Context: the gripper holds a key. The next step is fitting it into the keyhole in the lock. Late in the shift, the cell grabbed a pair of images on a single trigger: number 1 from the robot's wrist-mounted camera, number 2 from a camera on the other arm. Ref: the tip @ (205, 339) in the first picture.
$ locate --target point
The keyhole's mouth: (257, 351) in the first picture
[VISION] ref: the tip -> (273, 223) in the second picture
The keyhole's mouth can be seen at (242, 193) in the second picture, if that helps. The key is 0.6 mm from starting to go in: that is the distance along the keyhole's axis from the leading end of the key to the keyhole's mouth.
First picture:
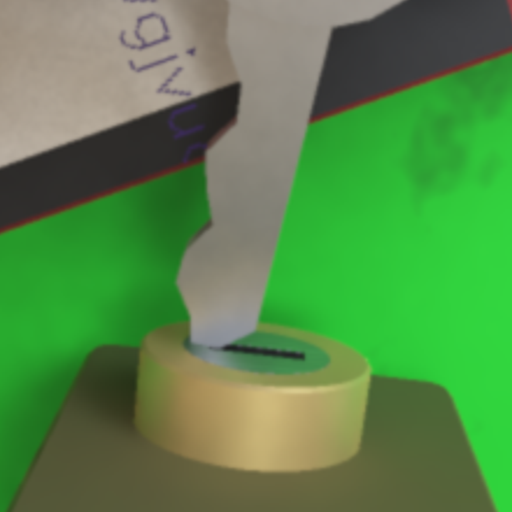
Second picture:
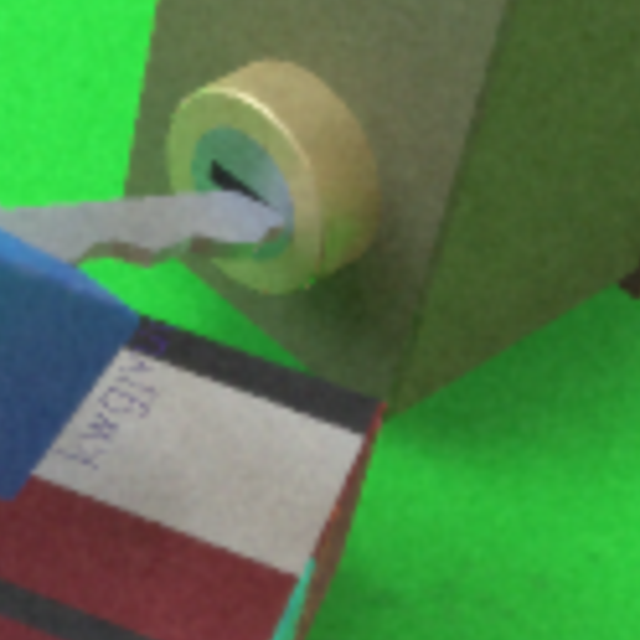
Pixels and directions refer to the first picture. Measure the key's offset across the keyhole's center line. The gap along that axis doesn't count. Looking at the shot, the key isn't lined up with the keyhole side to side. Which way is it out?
Left

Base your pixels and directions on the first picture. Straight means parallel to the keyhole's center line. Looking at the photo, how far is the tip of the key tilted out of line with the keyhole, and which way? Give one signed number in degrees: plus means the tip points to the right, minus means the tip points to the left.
-6.0°

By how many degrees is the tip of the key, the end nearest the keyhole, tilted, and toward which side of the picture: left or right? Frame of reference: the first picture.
6.0° to the left

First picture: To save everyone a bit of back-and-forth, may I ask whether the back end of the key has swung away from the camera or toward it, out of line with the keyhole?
Toward

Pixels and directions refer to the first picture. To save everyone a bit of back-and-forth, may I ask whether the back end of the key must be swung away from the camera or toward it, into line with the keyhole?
Away
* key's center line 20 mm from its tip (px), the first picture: (246, 161)
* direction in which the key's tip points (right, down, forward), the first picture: [-0.24, 0.77, 0.59]
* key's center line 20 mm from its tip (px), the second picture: (132, 236)
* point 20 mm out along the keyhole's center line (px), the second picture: (99, 268)
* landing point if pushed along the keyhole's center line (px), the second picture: (277, 220)
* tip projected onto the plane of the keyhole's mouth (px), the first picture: (205, 345)
